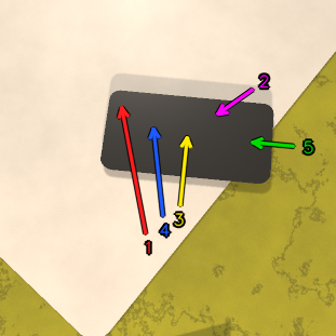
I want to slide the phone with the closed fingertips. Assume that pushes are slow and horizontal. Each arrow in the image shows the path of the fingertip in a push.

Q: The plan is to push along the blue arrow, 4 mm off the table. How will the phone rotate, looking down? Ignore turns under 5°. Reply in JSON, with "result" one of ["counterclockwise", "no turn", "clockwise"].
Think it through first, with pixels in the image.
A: The push goes from [162, 215] to [153, 128].
In the image, it goes mostly up.
The center of mass is at [188, 136].
The push's line passes left of the center of mass.
Pushing up, left of the center of mass, turns it clockwise.
Answer: {"result": "clockwise"}
